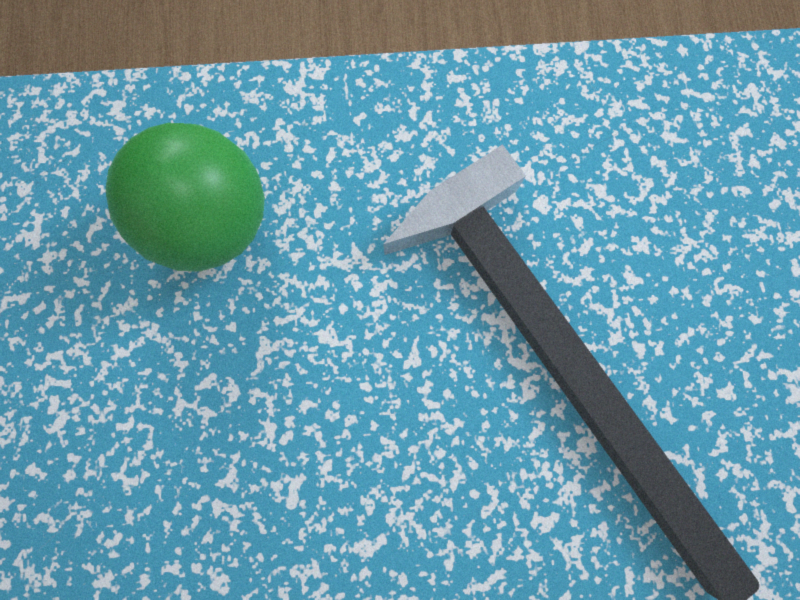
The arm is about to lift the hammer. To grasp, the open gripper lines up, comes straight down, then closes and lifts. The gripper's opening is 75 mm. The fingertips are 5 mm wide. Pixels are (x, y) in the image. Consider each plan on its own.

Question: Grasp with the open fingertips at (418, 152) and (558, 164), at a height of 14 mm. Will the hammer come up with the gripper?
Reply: No.

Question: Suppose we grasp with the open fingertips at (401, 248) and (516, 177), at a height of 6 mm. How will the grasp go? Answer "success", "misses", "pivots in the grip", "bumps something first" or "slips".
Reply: bumps something first

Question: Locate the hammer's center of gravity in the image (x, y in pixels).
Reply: (479, 228)

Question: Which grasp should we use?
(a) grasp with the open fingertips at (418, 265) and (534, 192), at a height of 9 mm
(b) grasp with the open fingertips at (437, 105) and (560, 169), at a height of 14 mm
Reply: (a)

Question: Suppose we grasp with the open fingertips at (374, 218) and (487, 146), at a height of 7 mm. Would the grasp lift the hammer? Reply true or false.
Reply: false

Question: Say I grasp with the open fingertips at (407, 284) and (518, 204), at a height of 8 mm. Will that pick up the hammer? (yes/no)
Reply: yes

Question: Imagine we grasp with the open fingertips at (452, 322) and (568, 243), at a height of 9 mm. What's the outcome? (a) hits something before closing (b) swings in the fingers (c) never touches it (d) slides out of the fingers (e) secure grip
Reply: e

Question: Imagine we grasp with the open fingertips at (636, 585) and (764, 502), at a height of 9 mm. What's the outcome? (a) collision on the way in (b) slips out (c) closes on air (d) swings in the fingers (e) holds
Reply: d

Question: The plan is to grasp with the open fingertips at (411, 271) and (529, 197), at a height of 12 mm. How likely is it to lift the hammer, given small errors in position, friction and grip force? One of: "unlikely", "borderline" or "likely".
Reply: likely

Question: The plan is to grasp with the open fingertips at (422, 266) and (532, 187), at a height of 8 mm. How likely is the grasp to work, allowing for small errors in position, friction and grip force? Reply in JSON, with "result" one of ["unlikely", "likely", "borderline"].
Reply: {"result": "likely"}
